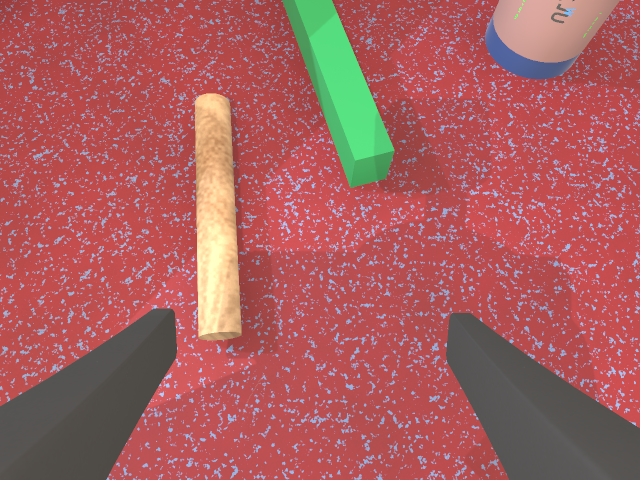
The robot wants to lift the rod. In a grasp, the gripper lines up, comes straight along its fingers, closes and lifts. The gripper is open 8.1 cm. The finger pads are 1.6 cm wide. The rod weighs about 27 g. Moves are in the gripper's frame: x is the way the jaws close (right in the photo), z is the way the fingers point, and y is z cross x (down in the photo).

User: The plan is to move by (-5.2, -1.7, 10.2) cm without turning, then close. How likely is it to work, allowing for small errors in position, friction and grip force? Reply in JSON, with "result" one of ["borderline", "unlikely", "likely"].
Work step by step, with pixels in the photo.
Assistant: Open fingertips: (132, 212) and (292, 215)
Their height above the table: 2.3 cm
Way in: clear.
The fingers overlap it by 0.2 cm from their tips.
They meet a corner or a slope.
That's too steep for friction to hold.
Answer: {"result": "unlikely"}

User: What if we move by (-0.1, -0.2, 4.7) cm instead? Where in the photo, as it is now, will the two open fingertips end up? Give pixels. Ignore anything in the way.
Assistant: (209, 276) and (412, 280)

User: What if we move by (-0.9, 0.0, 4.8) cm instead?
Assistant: (189, 280) and (391, 283)

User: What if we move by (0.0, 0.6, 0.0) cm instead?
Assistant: (177, 350) and (445, 354)

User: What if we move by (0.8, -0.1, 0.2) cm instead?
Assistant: (202, 326) and (470, 330)

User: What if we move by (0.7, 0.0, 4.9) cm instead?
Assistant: (230, 279) and (430, 282)

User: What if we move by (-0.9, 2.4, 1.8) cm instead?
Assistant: (169, 373) and (401, 376)

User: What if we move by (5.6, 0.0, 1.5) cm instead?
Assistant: (359, 315) and (602, 318)
